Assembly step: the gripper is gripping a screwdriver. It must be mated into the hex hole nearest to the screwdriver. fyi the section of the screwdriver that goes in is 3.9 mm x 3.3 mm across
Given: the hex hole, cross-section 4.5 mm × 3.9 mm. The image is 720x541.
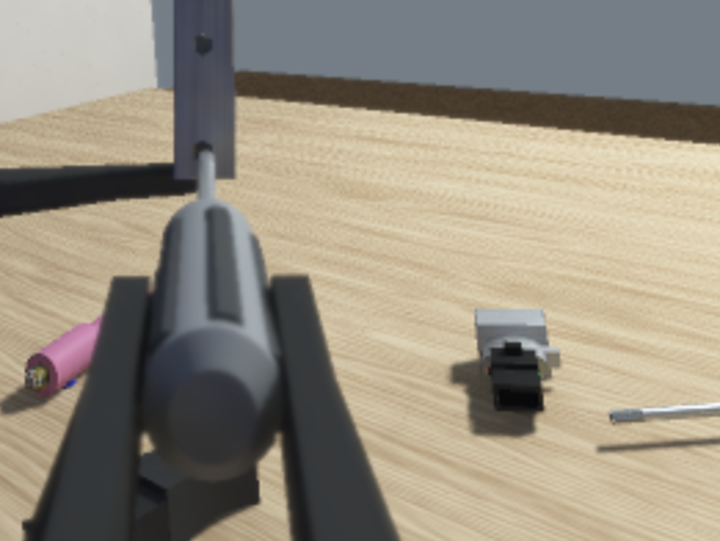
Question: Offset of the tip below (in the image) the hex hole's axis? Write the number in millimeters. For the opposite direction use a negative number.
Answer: 1.1
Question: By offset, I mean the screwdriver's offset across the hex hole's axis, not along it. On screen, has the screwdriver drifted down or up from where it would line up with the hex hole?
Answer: Down
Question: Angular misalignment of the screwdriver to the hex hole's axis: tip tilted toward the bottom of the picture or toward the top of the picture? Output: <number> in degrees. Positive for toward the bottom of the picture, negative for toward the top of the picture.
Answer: 0
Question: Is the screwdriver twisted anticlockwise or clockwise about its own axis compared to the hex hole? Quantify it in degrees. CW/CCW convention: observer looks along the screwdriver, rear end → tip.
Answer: Unclear from this view: probably between 47° clockwise and 8° clockwise. A closer look or another angle would help.
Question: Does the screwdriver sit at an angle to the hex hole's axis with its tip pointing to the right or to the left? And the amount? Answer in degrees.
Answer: 1° left
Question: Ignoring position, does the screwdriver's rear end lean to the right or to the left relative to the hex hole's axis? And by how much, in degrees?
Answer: 1° right
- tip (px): (205, 157)
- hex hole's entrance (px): (202, 151)
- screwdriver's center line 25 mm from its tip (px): (206, 184)
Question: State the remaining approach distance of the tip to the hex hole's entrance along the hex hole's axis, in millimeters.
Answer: Unclear when looking along the axis: roughly 0 to 15 mm. A side view would help.
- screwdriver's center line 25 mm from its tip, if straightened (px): (205, 185)
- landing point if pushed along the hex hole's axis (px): (205, 156)
